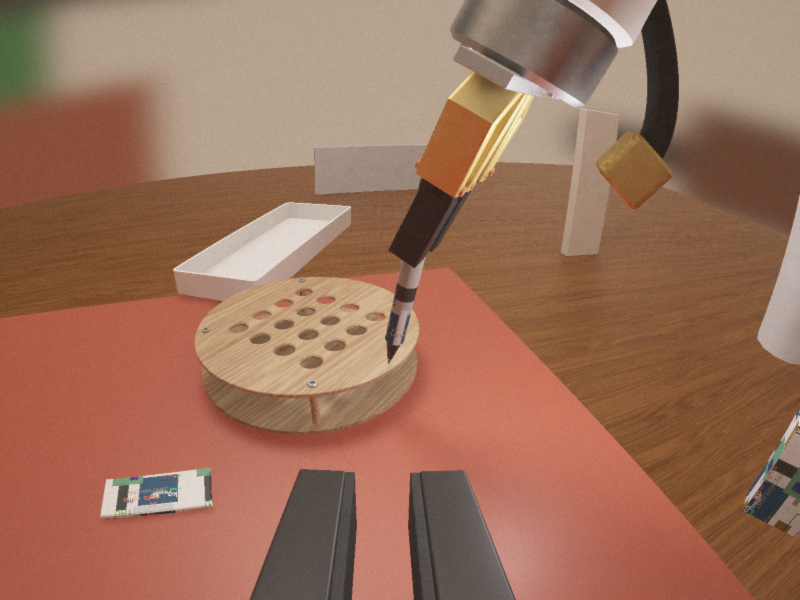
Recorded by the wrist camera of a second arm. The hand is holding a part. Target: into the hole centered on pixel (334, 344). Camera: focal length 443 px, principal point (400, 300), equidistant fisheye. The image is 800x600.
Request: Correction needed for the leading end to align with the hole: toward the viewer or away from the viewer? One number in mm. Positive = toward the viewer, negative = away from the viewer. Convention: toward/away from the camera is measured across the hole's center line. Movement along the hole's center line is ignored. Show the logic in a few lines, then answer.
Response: Leading end at (388, 363), hole at (334, 344)
Gap along the axis ≈ 1.4 mm
Pushed straight in, it lands at (388, 365)
Its miss has a component of 21.9 px toward the viewer
Scale that way ≈ 0.91 px/mm
Offset = 21.9 / 0.91 = 24.1 mm
Answer: -24.1
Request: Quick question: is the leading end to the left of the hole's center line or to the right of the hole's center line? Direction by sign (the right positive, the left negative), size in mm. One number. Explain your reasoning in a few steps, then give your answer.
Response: Leading end at (388, 363), hole at (334, 344)
Gap along the axis ≈ 1.4 mm
Pushed straight in, it lands at (388, 365)
Its miss has a component of 53.3 px to the right
Scale that way ≈ 1.63 px/mm
Offset = 53.3 / 1.63 = 32.7 mm
Answer: 32.7
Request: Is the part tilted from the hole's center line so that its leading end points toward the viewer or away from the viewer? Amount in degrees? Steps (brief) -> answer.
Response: Leading end at (388, 363)
50 mm back along its center line: (405, 291)
If it were straight, that would be at (390, 286)
The difference has a component of 3.8 px toward the viewer
At about 0.83 px/mm, that's 3.8 / 0.83 = 4.6 mm
Its upper end leans asin(4.6 / 50) = 5° that way, so its leading end points away from the viewer
Answer: away, 5°
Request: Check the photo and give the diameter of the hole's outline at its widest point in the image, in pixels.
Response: 22 px
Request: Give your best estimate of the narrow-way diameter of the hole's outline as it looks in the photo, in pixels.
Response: 12 px
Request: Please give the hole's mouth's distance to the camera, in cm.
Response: 28.3 cm
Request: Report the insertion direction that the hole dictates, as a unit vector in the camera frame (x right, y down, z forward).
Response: [-0.03, 0.89, 0.45]
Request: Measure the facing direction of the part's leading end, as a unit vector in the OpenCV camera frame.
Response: [-0.20, 0.84, 0.51]
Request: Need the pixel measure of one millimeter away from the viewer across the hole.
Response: 0.9
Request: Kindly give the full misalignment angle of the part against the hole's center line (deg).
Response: 11°
